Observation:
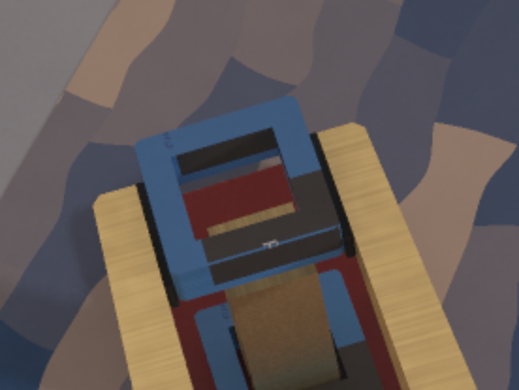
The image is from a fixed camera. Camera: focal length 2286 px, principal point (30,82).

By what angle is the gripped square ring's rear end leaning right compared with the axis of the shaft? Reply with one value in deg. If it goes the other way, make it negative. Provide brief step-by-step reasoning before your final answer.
Leading end at (241,211)
10 mm back along its center line: (231,171)
If it were straight, that would be at (231,171)
The difference has a component of 0.5 px left
At about 7.17 px/mm, that's 0.5 / 7.17 = 0.1 mm
Its rear end leans asin(0.1 / 10) = 1° that way, so its leading end points right
=> -1

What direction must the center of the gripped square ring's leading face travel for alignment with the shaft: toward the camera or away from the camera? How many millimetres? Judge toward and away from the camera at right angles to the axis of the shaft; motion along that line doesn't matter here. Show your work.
Leading end at (241,211), shaft at (261,250)
Gap along the axis ≈ 10.0 mm
Pushed straight on, it lands at (251,249)
Its miss has a component of 2.7 px away from the camera
Scale that way ≈ 5.68 px/mm
Offset = 2.7 / 5.68 = 0.5 mm
=> Toward, 0.5 mm

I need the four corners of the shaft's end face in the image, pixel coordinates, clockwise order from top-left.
(207,228), (292,201), (317,272), (230,299)

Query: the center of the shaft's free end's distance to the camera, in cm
33.7 cm

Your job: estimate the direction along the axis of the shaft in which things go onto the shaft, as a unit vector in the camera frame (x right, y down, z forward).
[0.21, 0.60, 0.77]

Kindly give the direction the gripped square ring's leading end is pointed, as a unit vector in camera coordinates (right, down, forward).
[0.22, 0.60, 0.77]

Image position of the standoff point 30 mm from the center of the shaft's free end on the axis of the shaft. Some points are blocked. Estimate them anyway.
(231,129)
